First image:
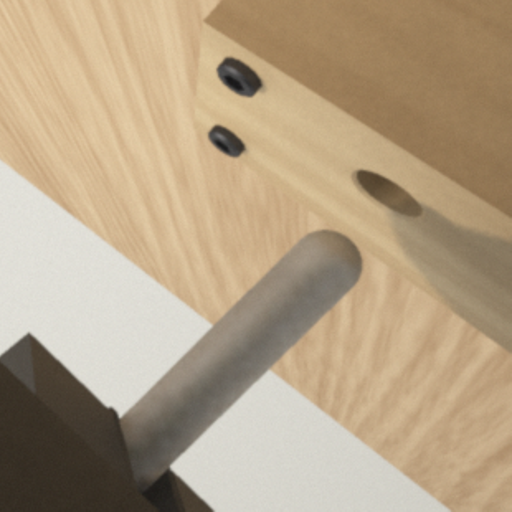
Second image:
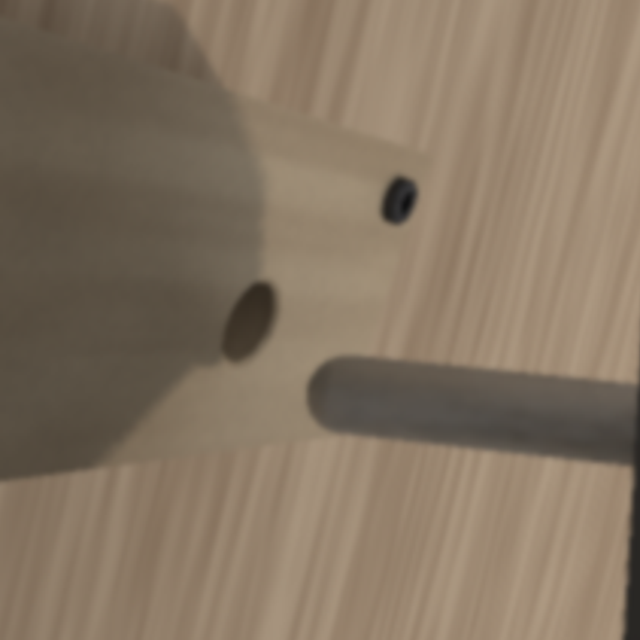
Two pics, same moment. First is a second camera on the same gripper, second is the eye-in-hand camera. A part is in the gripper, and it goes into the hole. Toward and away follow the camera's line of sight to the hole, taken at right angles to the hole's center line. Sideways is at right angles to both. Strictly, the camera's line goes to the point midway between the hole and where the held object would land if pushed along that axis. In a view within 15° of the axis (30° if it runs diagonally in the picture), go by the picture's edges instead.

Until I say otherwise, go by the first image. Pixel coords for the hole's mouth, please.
(386, 195)

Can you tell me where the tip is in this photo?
(349, 239)

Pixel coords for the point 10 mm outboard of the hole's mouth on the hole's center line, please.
(329, 267)

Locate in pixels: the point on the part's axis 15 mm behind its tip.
(242, 345)

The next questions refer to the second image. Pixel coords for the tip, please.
(310, 390)

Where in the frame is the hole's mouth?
(252, 323)

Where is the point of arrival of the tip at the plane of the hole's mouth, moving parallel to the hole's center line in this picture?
(239, 362)

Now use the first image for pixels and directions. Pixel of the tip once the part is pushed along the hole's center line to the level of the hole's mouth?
(393, 184)

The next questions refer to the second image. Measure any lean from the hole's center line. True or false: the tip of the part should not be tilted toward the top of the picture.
False

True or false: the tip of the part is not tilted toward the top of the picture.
True

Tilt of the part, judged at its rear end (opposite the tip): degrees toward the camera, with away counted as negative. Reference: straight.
-4°

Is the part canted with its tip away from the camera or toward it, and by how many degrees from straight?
Tip toward the camera, 4°

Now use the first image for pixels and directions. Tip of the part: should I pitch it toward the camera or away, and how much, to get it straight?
Away, 13°

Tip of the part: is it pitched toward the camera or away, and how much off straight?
Toward, 13°
